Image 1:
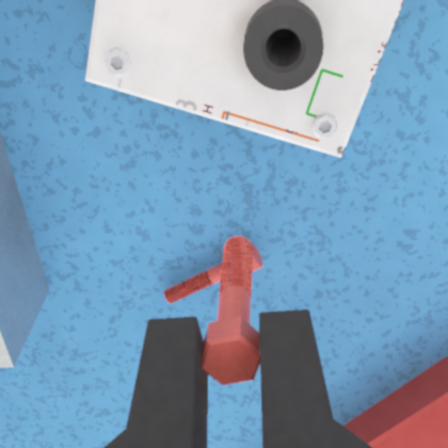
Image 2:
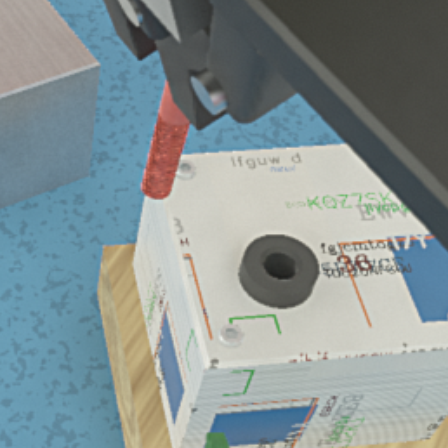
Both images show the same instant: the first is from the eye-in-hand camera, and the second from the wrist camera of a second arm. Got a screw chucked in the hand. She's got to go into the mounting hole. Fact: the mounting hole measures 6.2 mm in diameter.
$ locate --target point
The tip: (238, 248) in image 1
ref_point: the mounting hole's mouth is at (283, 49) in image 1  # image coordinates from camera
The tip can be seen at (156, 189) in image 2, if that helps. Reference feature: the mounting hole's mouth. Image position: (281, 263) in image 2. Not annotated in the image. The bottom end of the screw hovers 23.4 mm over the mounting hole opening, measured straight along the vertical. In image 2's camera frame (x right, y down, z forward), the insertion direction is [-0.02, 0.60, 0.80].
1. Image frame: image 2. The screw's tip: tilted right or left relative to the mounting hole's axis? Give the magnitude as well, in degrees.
left, 3 degrees
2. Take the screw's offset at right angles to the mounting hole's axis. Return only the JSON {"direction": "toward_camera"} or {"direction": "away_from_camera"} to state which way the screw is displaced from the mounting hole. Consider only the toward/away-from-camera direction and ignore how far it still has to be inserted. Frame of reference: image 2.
{"direction": "toward_camera"}
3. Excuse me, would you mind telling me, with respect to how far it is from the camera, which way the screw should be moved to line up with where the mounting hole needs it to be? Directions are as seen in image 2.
Farther from the camera
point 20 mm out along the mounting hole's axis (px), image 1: (283, 88)
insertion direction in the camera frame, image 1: [0.06, -0.66, 0.75]
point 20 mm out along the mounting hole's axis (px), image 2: (309, 189)
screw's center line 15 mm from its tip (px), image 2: (173, 120)
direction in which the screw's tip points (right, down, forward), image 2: [-0.07, 0.60, 0.80]
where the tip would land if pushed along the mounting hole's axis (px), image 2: (139, 277)
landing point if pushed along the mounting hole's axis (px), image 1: (244, 187)
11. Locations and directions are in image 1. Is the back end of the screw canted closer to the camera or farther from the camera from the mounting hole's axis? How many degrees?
closer, 2 degrees
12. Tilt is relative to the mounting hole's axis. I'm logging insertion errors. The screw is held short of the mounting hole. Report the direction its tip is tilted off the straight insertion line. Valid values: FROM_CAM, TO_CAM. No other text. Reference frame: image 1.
FROM_CAM
